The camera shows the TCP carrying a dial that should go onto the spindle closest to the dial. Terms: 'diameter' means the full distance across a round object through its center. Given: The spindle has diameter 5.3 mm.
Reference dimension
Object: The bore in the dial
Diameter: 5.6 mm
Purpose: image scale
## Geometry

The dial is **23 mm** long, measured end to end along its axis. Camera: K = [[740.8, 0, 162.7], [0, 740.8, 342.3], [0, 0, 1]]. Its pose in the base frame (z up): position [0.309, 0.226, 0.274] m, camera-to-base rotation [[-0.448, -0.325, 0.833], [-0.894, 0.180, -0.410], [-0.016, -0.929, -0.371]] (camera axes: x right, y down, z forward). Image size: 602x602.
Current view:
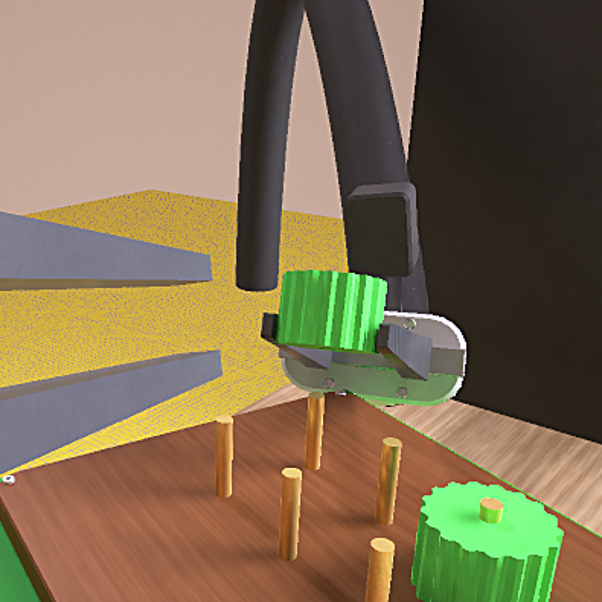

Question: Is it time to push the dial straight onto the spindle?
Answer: No. Tilt the dial's rear end 3 deg left and 25 deg towards the camera, pivoting on its leading end. Shift the dial 2.2 mm left and 3.4 mm towards the camera. Then guide it straight on.
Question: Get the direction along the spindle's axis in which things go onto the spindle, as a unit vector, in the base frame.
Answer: [0.00, 0.00, -1.00]
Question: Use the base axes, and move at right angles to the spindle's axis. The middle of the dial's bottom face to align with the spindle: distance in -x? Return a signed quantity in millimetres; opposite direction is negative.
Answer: 1.3
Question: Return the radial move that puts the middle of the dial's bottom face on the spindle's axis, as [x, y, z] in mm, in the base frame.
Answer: [-1.3, 3.8, 0.0]
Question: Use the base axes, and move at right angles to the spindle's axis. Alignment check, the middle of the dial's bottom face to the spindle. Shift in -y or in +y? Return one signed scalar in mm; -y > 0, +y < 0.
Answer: -3.8
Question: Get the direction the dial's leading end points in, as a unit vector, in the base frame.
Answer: [-0.29, 0.30, -0.91]
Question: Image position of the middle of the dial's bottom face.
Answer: (326, 348)
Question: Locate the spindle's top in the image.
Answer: (316, 395)
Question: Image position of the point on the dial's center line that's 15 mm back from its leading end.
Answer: (331, 303)
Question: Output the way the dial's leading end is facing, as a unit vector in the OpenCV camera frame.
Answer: [-0.12, 0.99, -0.03]
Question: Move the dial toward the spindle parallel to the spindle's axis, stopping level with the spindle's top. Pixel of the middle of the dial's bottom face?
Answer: (323, 391)
